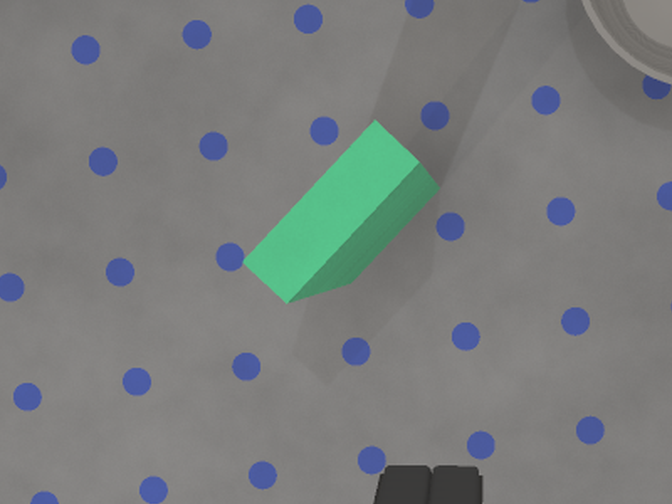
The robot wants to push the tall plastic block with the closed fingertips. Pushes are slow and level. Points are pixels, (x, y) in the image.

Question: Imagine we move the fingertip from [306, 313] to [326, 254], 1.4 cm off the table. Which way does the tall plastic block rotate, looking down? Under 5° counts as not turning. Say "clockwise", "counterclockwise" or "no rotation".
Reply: clockwise
